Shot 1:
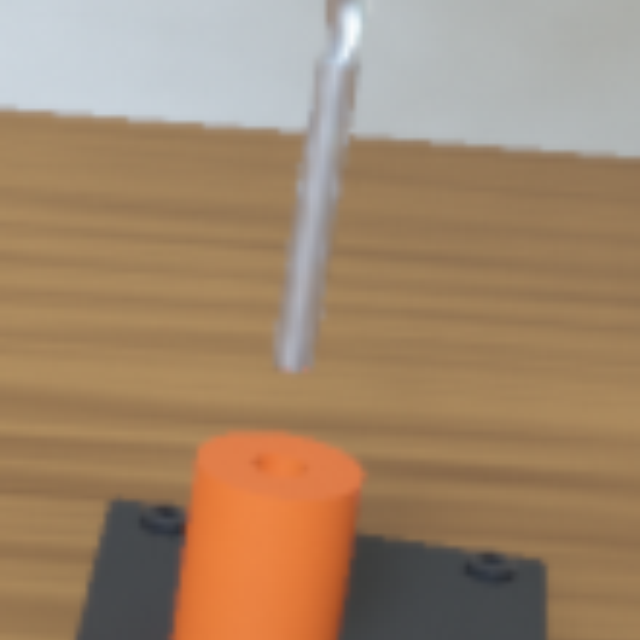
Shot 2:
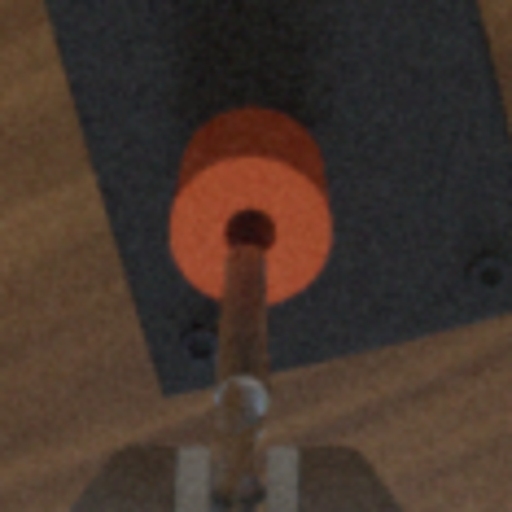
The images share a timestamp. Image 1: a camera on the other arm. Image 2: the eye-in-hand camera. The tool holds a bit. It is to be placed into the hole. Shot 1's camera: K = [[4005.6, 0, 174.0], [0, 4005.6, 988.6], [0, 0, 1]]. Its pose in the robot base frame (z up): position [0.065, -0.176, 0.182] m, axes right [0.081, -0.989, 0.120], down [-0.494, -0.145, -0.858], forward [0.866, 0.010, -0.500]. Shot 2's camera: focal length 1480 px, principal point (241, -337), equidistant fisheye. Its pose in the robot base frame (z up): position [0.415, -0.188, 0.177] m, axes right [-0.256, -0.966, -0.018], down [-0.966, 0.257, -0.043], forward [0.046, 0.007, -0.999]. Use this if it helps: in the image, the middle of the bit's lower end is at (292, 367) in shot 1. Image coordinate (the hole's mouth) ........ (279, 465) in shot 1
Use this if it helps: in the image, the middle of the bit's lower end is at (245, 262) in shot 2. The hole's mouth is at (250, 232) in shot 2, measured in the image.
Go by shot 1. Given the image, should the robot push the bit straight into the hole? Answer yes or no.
Yes. It's lined up and straight, so guide it straight in.
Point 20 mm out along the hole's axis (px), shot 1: (313, 235)
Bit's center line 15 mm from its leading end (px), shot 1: (318, 191)
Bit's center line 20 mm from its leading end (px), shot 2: (242, 363)
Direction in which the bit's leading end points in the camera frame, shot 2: [0.01, 0.04, 1.00]
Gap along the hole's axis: 8.5 mm
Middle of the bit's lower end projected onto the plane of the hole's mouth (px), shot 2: (246, 228)
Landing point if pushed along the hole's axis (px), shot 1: (278, 463)
